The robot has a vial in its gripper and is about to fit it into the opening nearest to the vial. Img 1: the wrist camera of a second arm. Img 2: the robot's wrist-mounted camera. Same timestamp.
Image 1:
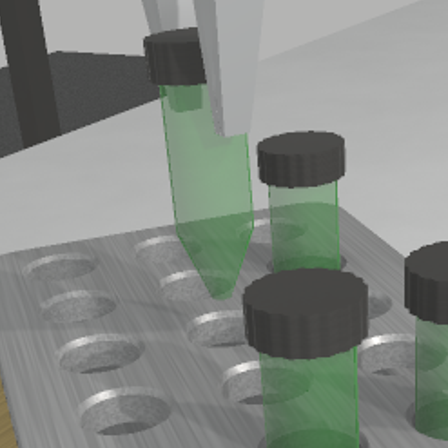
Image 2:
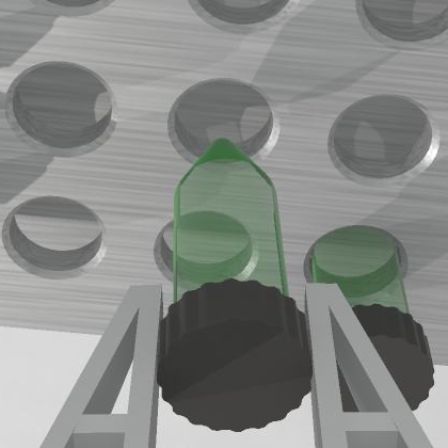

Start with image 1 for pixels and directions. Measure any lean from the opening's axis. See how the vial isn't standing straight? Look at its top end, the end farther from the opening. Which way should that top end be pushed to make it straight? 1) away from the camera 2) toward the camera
2

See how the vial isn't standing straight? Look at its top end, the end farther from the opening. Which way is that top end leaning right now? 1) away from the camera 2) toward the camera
1

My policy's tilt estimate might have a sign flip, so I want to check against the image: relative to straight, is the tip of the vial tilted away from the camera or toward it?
The tip is tilted toward the camera.
